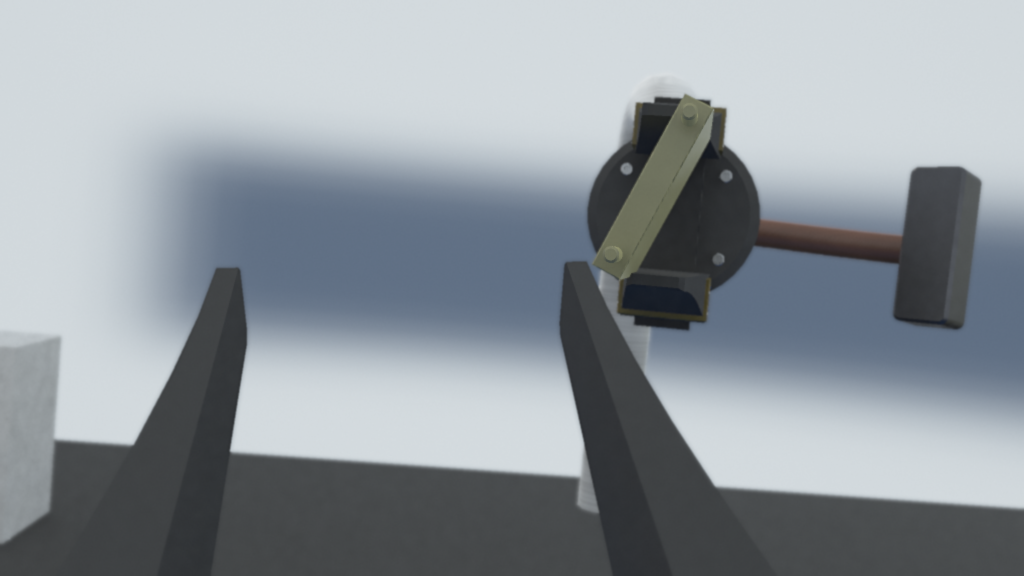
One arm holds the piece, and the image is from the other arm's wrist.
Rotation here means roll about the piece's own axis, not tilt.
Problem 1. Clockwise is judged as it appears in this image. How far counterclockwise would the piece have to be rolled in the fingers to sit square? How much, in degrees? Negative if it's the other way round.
+24
